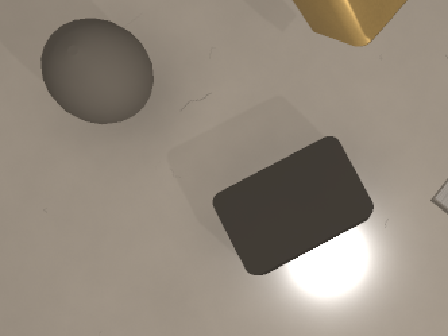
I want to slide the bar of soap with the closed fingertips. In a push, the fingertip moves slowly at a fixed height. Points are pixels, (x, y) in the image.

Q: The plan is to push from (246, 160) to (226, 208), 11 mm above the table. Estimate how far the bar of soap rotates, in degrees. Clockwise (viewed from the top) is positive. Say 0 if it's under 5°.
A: -19
